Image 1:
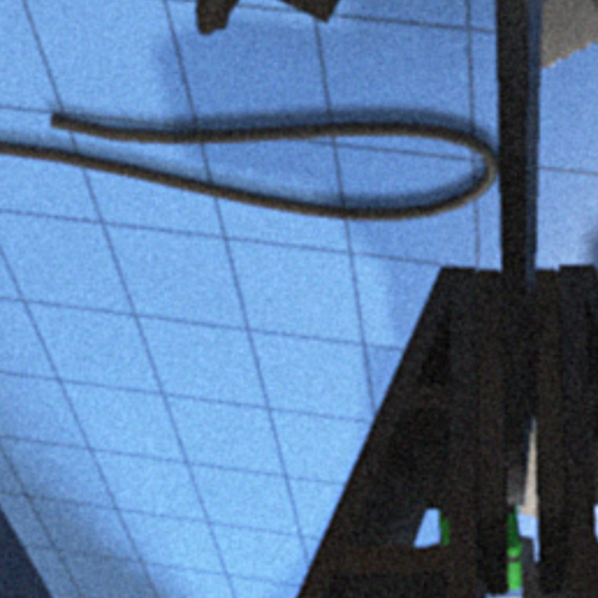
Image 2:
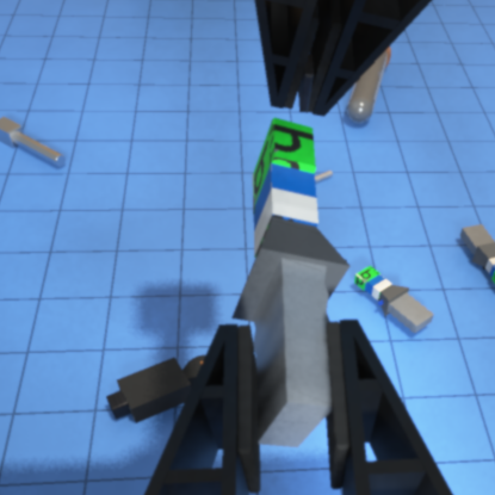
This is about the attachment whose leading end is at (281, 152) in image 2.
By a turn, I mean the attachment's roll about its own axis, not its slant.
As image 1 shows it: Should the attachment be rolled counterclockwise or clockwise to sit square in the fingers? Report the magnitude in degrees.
20° clockwise

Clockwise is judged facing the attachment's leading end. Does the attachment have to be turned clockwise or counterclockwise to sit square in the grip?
Clockwise

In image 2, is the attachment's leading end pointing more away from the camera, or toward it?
Away
